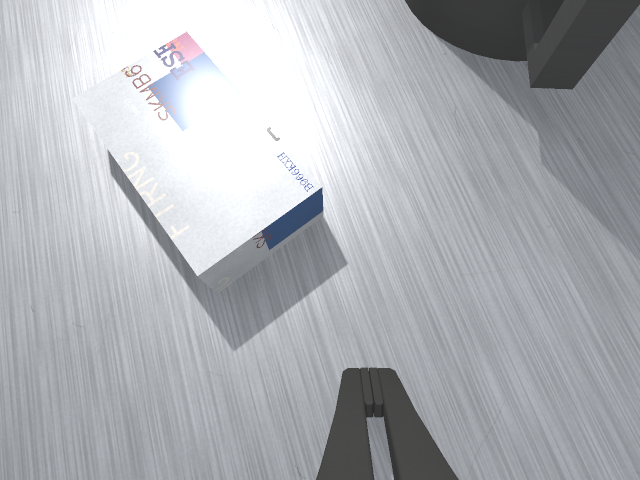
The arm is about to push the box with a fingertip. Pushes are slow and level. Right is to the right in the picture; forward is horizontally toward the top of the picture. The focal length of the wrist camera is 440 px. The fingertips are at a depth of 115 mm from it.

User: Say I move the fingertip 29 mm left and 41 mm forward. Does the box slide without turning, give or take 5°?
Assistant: Yes
